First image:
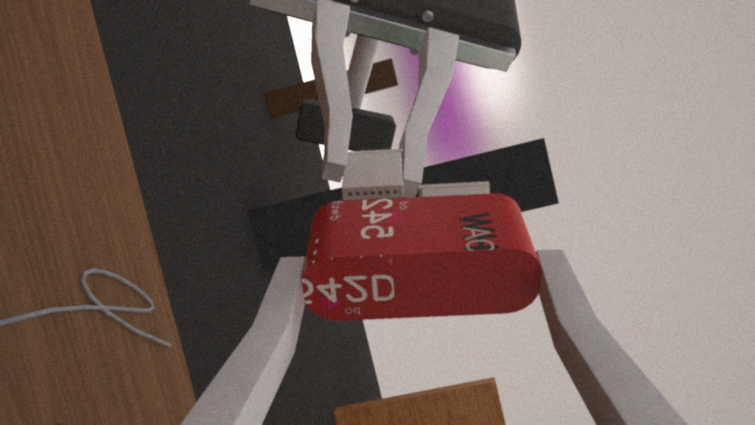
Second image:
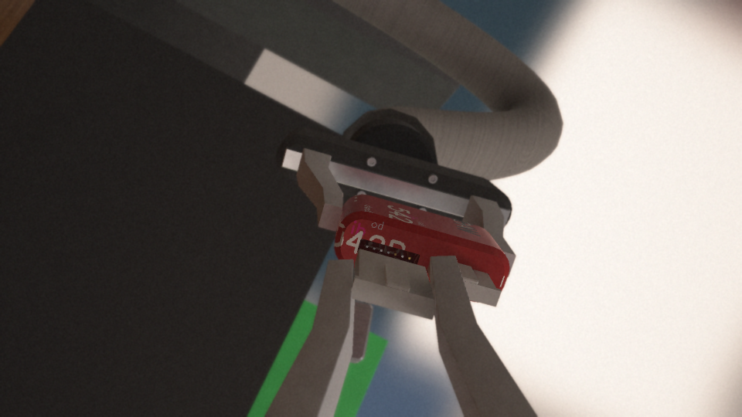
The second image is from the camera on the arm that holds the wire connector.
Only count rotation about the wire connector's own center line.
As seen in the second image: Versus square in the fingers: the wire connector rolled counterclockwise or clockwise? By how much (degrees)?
clockwise, 19°
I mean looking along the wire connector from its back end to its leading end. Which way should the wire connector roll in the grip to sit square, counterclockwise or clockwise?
counterclockwise
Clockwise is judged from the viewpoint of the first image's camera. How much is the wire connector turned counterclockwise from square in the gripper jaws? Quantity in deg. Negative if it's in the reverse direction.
19
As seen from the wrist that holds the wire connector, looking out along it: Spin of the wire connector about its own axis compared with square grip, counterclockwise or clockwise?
clockwise
